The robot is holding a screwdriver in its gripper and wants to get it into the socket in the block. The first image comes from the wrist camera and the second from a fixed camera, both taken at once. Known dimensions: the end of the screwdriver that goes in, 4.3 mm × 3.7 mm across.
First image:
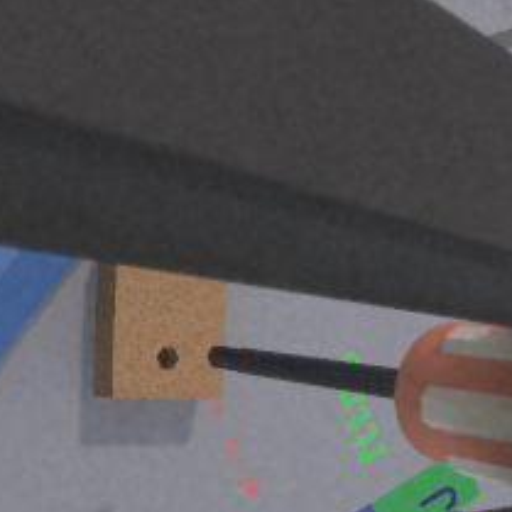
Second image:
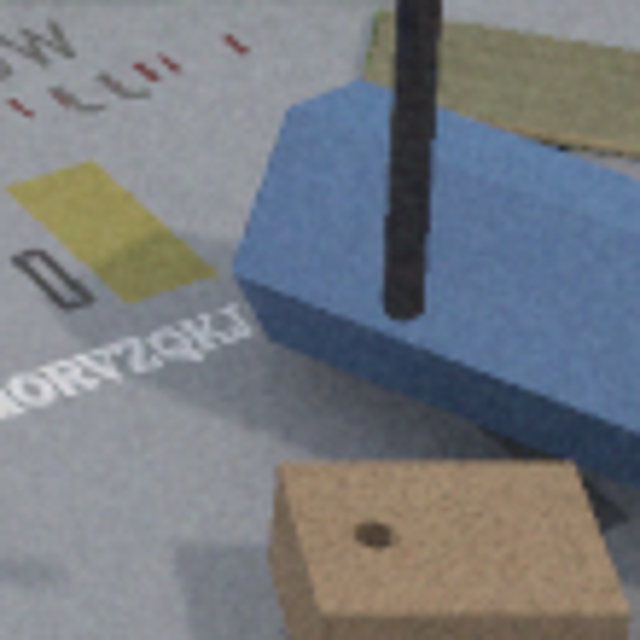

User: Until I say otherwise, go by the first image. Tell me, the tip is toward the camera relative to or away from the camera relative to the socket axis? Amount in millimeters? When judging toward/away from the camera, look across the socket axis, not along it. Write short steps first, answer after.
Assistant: The first image: tip at (216, 356), socket at (167, 358)
The second image: tip at (402, 311), socket at (375, 534)
Let g be the gap along the axis, d the offset away from the first image's camera, and s the offset downward in the first image
s ≈ -0.4 mm
In the first image it looks 8.7 mm out along the axis: 0.36 g + 0.93 d = 8.7
In the second image it looks 21.6 mm out along the axis: 0.79 g - 0.59 d - 0.18 s = 21.6
Solving: g = 26.6 mm, d = -0.9 mm
Final answer: Toward, 0.9 mm
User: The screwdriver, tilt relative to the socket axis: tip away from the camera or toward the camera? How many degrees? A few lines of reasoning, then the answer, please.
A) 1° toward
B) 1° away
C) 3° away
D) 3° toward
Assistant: If it were straight, the screwdriver would be seen about 23° from end-on
It's seen about 26° from end-on
Its back end leans 26 - 23 = 3° away from the camera, so its tip points toward the camera
Final answer: D
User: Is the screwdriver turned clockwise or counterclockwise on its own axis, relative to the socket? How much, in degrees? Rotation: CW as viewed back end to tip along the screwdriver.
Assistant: Unclear from this view: somewhere between 20° clockwise and 9° counterclockwise. A closer look or another angle would help.
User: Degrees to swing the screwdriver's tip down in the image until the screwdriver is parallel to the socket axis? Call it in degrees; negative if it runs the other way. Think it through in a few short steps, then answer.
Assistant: Tip at (216, 356)
50 mm back along its center line: (370, 379)
If it were straight, that would be at (356, 356)
The difference has a component of 23.0 px down in the image
At about 7.17 px/mm, that's 23.0 / 7.17 = 3.2 mm
Its back end leans asin(3.2 / 50) = 4° that way, so its tip points up in the image
Final answer: 4
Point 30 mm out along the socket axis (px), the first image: (228, 358)
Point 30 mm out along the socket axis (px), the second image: (404, 287)
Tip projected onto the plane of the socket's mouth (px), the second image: (376, 529)
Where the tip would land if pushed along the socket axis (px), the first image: (164, 356)
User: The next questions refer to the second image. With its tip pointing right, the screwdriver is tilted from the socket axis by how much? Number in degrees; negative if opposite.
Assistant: 3
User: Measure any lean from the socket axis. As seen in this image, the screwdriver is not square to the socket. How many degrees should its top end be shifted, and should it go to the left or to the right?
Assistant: 3 degrees, to the right
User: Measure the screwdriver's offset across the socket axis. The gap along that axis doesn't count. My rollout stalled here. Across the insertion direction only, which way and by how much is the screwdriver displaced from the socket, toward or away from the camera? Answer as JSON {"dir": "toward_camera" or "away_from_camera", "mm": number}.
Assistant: {"dir": "away_from_camera", "mm": 0.9}
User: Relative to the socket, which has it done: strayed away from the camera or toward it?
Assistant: away
